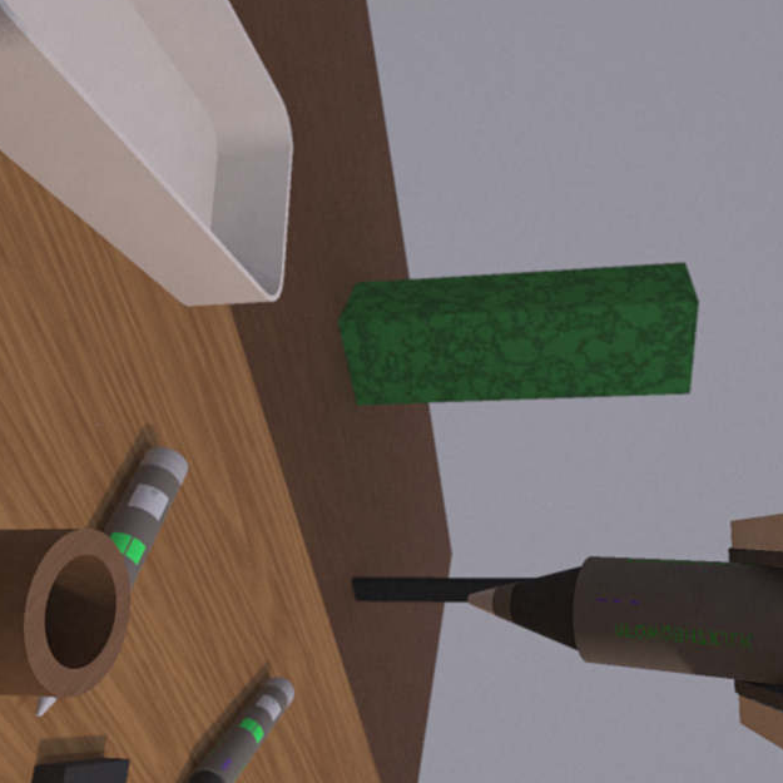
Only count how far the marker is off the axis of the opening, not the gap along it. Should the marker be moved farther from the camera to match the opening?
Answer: Yes
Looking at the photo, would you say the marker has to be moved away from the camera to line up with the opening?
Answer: Yes
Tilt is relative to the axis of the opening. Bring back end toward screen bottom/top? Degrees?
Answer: Toward screen top, 4°
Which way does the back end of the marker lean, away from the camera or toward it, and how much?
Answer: Toward the camera, 20 degrees.
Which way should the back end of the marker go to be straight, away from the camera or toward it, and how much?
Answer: Away from the camera, 20 degrees.
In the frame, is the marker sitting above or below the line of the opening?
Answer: Above
